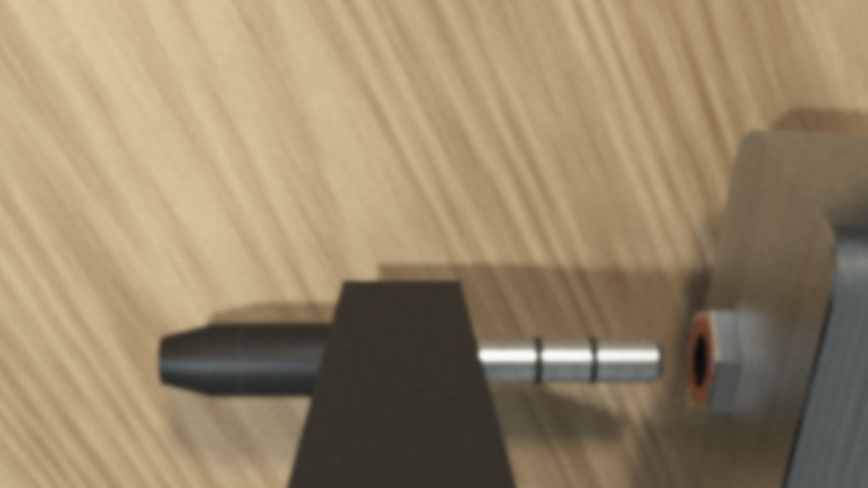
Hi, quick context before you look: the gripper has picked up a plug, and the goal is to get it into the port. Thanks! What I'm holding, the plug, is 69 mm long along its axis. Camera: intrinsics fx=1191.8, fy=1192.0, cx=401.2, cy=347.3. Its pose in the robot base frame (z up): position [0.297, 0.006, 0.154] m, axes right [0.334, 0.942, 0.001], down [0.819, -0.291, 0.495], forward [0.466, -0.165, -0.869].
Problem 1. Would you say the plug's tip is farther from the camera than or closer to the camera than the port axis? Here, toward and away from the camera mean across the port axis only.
farther
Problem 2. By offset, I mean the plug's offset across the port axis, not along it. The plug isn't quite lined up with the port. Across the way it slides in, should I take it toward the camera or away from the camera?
toward
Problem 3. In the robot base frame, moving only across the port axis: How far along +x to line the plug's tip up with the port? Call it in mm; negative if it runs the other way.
-6.2
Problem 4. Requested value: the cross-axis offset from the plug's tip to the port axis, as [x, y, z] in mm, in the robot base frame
[-6.2, 2.5, 11.5]
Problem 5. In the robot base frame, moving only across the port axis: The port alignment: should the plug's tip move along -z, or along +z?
+z
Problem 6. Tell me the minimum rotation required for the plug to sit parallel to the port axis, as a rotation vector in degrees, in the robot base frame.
[0, 0, -3]
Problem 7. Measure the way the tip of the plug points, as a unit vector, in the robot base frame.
[0.33, 0.94, 0.00]
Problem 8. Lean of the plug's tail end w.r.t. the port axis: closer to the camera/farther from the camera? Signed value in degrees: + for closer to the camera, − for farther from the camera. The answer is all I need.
-1
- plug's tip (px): (659, 360)
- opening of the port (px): (700, 361)
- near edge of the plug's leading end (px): (663, 360)
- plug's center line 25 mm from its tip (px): (478, 360)
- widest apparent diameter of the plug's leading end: 32 px
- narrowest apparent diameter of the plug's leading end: 7 px
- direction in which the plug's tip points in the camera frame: [1.00, 0.00, 0.00]
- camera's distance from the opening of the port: 15.6 cm
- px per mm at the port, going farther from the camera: 2.2
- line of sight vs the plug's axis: 78°
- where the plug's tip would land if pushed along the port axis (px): (673, 361)
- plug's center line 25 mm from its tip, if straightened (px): (479, 352)
